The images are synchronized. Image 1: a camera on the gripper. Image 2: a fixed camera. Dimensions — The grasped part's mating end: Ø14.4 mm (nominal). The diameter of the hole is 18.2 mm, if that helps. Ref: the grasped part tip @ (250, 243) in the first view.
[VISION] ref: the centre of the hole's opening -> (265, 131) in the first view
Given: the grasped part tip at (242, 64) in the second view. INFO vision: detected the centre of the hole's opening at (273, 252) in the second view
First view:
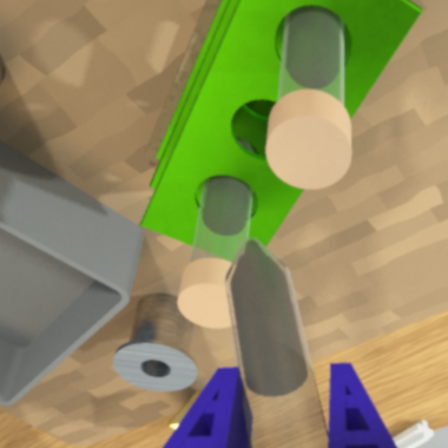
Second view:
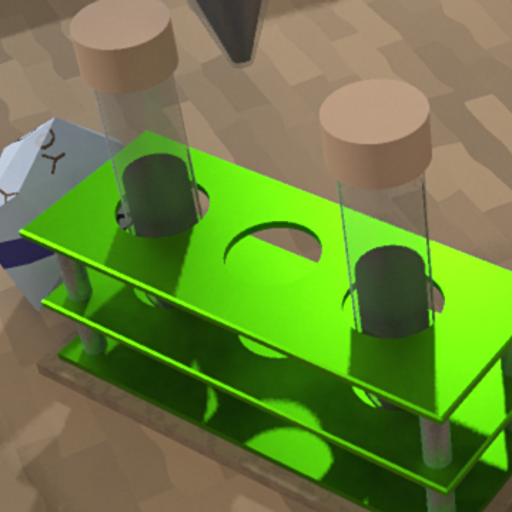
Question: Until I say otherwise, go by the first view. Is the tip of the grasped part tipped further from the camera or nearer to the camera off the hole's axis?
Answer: further
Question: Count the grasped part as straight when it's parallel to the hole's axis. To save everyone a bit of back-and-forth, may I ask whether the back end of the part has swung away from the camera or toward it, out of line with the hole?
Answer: Toward
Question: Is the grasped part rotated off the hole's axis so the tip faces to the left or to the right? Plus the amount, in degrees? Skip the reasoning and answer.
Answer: 11 degrees left
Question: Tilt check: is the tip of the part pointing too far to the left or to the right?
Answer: left
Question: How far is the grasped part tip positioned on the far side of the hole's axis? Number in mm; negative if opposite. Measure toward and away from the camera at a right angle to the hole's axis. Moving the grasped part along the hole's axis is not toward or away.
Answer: 0.6
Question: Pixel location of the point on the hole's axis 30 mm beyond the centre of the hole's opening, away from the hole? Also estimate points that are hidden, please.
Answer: (257, 207)
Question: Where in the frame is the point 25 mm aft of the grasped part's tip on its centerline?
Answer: (265, 320)
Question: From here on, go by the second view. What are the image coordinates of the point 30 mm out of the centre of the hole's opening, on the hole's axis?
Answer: (250, 118)
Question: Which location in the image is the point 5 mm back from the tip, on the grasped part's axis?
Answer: (237, 35)
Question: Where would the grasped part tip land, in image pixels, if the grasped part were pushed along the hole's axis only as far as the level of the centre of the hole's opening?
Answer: (274, 256)
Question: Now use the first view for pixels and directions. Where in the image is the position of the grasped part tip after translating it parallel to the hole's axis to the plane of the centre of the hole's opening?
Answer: (262, 132)
